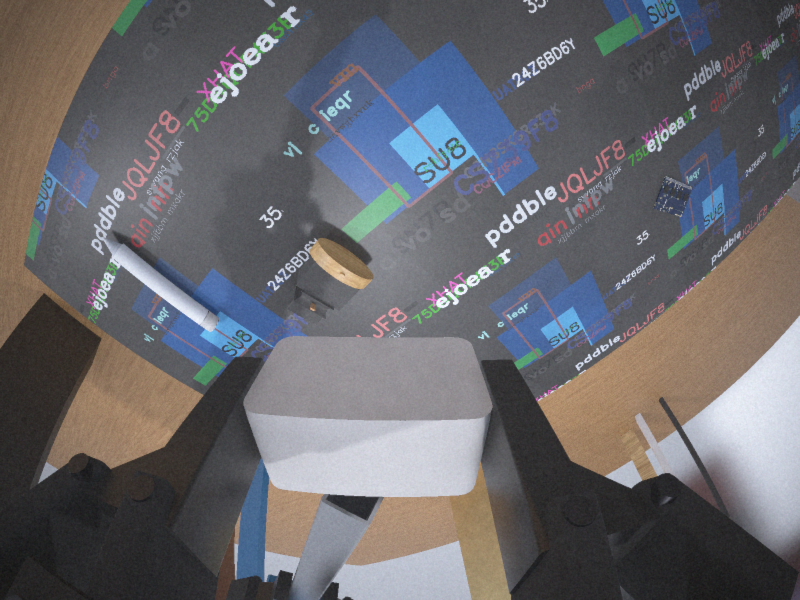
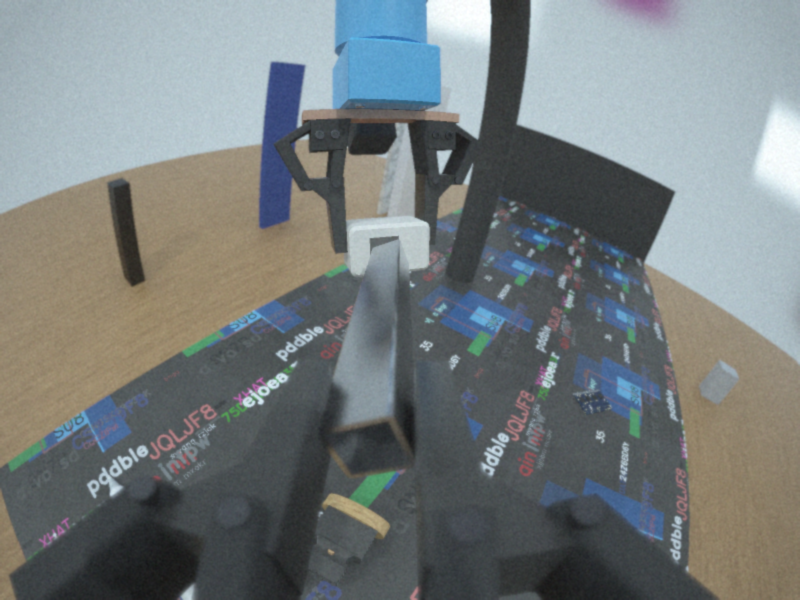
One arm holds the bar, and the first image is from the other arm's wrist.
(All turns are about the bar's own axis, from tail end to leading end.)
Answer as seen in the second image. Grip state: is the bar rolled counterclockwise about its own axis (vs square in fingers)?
Yes
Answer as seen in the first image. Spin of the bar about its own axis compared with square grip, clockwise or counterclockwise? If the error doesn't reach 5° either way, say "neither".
Clockwise
